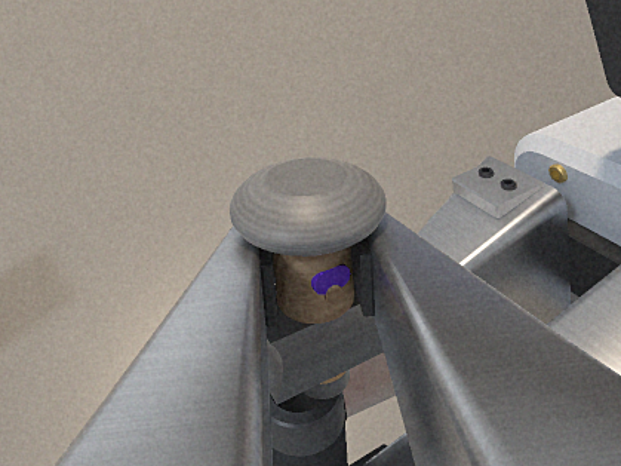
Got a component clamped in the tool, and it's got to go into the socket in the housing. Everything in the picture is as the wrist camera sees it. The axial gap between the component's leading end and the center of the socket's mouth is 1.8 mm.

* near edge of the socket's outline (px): (300, 412)
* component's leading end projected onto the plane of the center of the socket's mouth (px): (323, 384)
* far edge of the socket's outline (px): (297, 363)
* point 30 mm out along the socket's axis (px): (285, 241)
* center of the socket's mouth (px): (298, 386)
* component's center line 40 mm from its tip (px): (305, 176)
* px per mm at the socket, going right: 5.4
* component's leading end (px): (322, 376)
